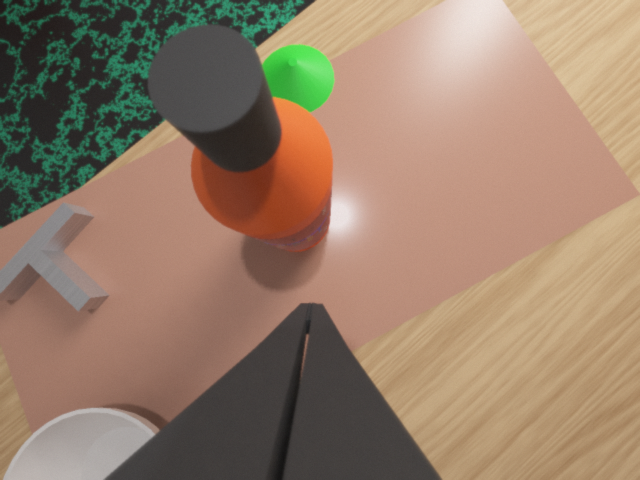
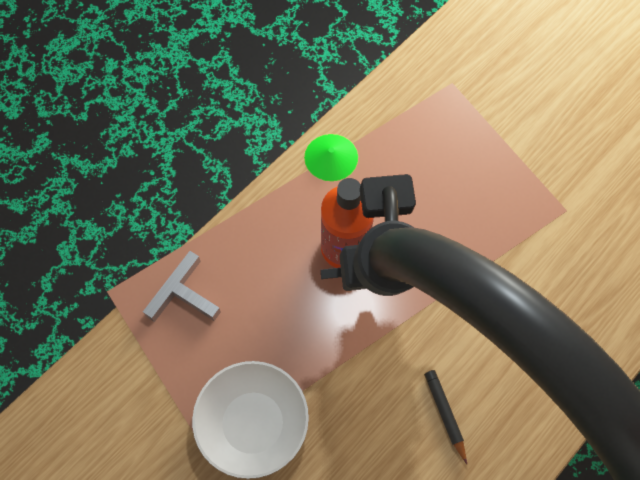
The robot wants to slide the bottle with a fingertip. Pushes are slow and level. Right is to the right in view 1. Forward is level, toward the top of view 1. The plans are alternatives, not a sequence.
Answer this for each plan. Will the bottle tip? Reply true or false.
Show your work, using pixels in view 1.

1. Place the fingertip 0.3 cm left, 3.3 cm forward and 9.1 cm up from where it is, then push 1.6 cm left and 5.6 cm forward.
Center of mass: (281, 195)
Path: (276, 235) to (224, 36)
The push is 16.2 cm up, and the edge of the base is 3.2 cm past the center of mass.
Tipping takes table friction over about 0.2, and most tables have more.
Answer: true

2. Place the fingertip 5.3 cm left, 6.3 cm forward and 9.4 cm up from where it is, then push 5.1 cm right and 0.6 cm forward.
Center of mass: (281, 195)
Path: (86, 121) to (282, 95)
The push is 16.5 cm up, and the edge of the base is 3.2 cm past the center of mass.
Tipping takes table friction over about 0.2, and most tables have more.
Answer: true
